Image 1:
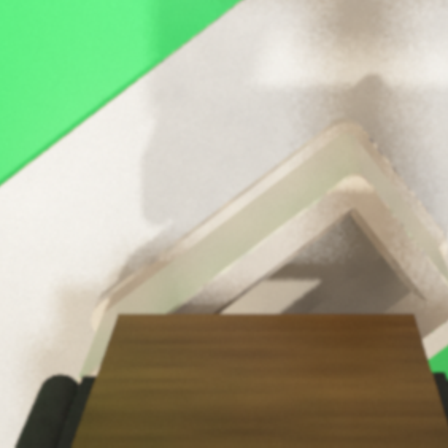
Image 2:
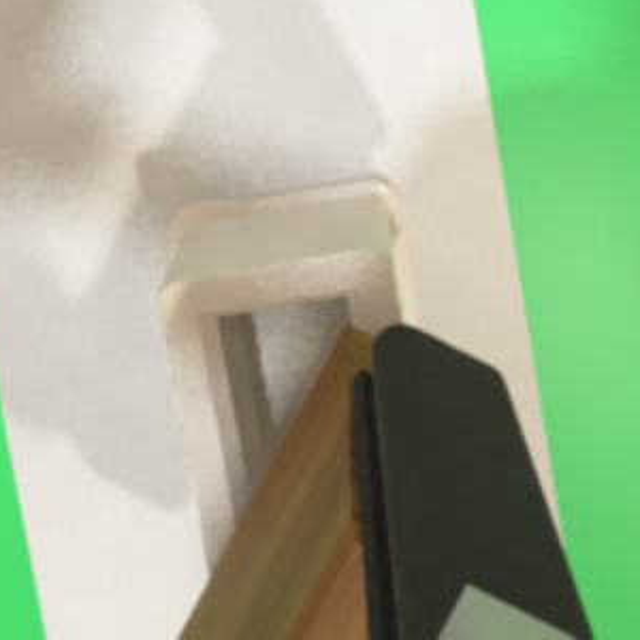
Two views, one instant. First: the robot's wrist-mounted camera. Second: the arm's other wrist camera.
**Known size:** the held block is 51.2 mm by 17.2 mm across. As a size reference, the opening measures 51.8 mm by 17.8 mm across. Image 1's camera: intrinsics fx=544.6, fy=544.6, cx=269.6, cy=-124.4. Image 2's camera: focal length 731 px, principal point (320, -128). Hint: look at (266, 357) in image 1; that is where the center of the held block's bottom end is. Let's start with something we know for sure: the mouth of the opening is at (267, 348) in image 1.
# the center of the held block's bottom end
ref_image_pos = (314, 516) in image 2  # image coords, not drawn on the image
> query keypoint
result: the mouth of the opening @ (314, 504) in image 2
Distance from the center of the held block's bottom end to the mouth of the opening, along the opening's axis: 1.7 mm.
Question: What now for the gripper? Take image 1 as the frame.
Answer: Twist the held block 37 degrees counterclockwise, as seen from its back end. Then guide it straight in.

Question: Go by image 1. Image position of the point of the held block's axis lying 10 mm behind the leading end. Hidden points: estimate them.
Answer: (265, 415)

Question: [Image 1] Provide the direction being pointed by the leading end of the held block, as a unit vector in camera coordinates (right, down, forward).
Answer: [0.01, -0.02, 1.00]

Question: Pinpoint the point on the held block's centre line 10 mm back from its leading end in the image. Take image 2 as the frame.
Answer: (311, 595)

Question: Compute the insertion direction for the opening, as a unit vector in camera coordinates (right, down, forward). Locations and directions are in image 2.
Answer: [0.02, -0.04, 1.00]

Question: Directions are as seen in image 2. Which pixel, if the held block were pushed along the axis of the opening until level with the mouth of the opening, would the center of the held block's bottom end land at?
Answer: (314, 505)

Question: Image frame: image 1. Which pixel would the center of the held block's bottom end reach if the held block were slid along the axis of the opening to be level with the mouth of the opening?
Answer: (266, 349)
